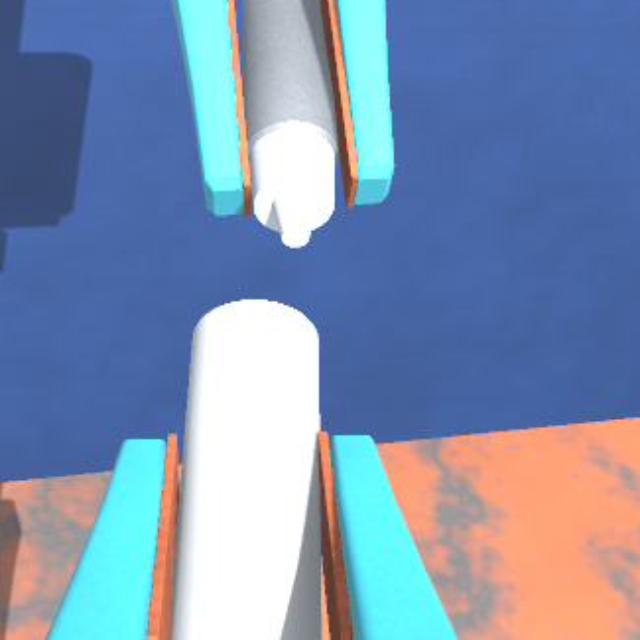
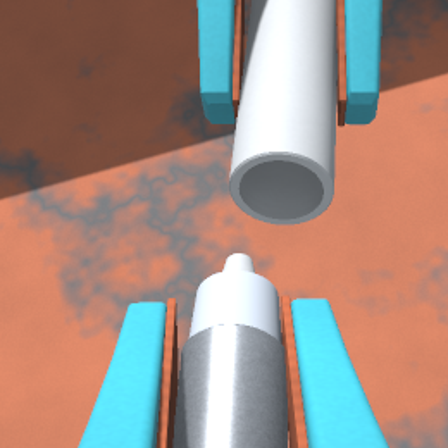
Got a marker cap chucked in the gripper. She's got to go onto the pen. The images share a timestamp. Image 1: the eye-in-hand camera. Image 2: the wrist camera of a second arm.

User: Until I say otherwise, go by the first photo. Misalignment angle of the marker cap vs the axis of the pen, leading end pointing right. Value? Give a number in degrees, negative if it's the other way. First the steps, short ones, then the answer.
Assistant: Leading end at (255, 339)
30 mm back along its center line: (247, 568)
If it were straight, that would be at (259, 568)
The difference has a component of 12.7 px left
At about 9.71 px/mm, that's 12.7 / 9.71 = 1.3 mm
Its tail end leans asin(1.3 / 30) = 2° that way, so its leading end points right
Answer: 2

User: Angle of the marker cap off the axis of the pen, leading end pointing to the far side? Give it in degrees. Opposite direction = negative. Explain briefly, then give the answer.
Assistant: If it were straight, the marker cap would be seen about 51° from end-on
It's seen about 51° from end-on
Its tail end leans 51 - 51 = 0°
Answer: 0

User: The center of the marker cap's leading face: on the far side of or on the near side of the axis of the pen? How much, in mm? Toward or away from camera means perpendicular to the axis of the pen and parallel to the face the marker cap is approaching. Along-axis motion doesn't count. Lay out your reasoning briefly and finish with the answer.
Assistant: The first photo: leading end at (255, 339), pen at (295, 237)
The second photo: leading end at (281, 190), pen at (239, 262)
Let g be the gap along the axis, d the offset away from the first photo's camera, and s the offset to the right in the first photo
s ≈ -5.4 mm
In the first photo it looks 12.0 mm out along the axis: 0.72 g + 0.69 d + 0.02 s = 12.0
In the second photo it looks 10.4 mm out along the axis: 0.76 g - 0.65 d - 0.02 s = 10.4
Solving: g = 15.1 mm, d = 1.8 mm
Answer: far side, 1.8 mm
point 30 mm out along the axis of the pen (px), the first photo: (305, 434)
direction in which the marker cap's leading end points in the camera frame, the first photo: [0.01, -0.65, 0.76]
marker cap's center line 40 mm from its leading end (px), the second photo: (294, 20)
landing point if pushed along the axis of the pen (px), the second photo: (279, 272)
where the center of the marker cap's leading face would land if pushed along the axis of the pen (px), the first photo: (254, 248)
